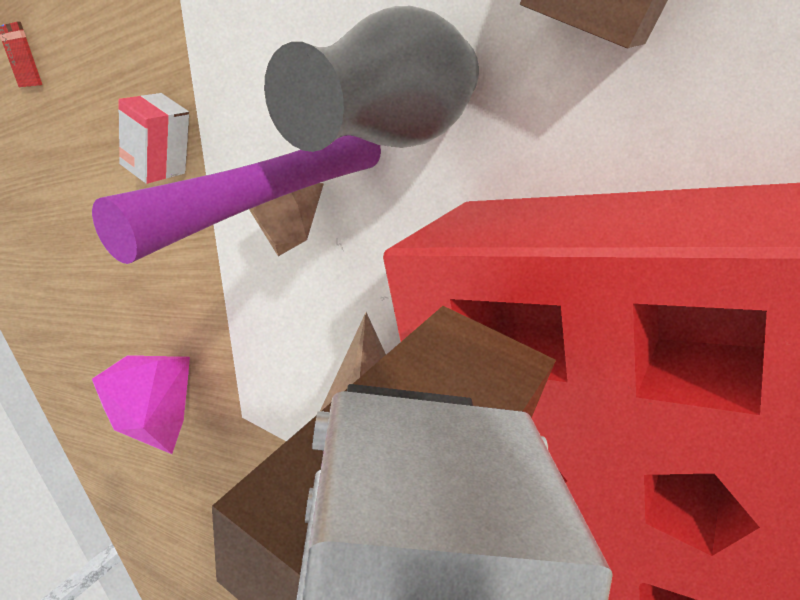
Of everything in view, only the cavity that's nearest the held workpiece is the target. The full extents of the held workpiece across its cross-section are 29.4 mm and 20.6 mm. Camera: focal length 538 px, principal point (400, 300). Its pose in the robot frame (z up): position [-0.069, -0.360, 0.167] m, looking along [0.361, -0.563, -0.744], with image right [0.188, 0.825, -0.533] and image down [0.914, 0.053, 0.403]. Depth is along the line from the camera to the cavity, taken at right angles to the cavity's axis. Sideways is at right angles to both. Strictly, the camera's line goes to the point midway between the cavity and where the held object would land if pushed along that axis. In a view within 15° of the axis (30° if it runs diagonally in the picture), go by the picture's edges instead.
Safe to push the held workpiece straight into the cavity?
Not yet. Turn the held workpiece 23° counterclockwise, as seen from its tail end. Then push it straight in.

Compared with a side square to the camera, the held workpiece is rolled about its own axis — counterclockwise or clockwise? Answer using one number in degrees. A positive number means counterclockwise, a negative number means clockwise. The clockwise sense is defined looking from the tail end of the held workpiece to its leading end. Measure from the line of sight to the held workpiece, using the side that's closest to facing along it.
17

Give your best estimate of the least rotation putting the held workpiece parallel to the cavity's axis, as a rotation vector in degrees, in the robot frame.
[0, 0, 0]

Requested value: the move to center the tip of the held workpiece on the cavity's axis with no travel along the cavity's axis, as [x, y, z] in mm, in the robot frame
[-0.2, 0.0, 0.0]

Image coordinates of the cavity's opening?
(506, 339)

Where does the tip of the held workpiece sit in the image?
(486, 364)

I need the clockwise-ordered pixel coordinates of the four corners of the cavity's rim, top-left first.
(449, 298), (560, 305), (567, 382), (461, 367)

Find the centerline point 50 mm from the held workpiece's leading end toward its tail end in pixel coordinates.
(369, 503)

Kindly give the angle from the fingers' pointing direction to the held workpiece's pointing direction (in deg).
33°

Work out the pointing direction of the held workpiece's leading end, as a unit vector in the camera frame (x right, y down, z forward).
[0.53, -0.40, 0.74]

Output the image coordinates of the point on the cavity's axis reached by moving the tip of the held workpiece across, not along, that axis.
(486, 363)

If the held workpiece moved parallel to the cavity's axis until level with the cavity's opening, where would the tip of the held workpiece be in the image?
(506, 339)

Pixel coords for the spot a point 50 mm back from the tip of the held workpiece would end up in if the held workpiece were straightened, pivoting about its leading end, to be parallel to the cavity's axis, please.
(369, 503)
